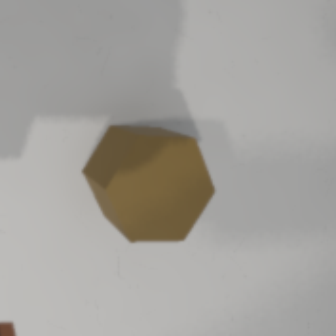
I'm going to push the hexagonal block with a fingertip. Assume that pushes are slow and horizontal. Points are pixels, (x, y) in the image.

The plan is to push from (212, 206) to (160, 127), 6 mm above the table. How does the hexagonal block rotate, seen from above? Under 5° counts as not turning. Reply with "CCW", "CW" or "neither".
CCW
